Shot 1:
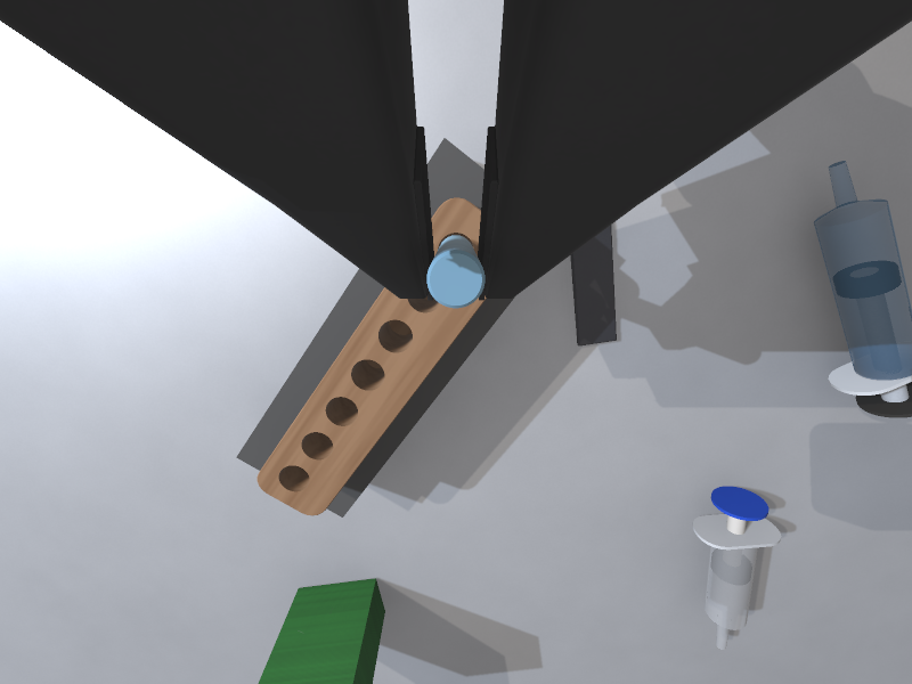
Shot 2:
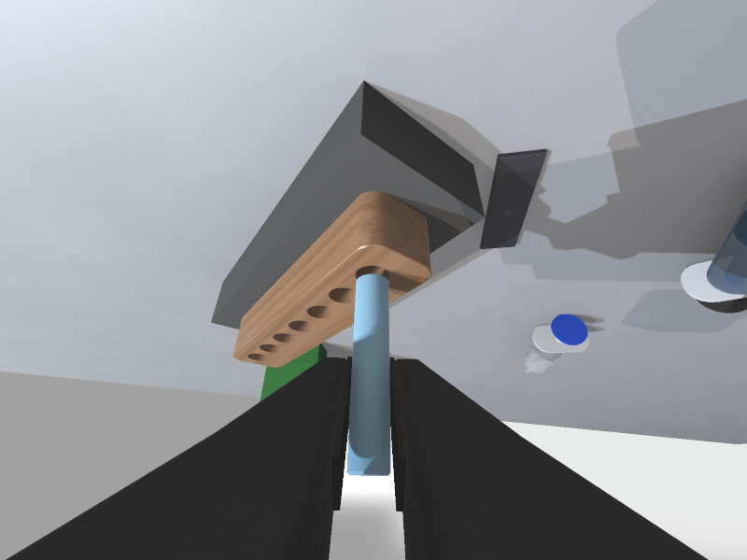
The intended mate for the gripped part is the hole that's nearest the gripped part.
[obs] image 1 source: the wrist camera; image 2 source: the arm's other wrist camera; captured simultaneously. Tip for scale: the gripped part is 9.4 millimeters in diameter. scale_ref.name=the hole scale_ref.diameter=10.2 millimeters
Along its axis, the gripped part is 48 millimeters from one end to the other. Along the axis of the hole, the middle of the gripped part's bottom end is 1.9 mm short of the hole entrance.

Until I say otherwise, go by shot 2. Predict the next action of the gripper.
It's lined up and straight, so push it straight in.
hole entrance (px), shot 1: (456, 251)
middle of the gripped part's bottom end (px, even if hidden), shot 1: (456, 252)
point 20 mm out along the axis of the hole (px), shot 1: (456, 259)
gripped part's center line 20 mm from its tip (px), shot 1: (456, 260)
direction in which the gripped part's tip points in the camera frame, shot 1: [0.00, -0.30, 0.95]
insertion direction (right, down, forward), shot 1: [0.00, -0.30, 0.95]
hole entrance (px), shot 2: (372, 275)
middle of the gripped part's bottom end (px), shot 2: (372, 281)
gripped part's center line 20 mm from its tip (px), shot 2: (371, 347)
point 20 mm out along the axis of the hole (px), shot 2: (371, 340)
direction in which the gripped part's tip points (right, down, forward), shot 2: [0.01, -0.85, 0.53]
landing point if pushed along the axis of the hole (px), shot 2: (372, 275)
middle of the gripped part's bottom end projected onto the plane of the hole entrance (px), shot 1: (456, 252)
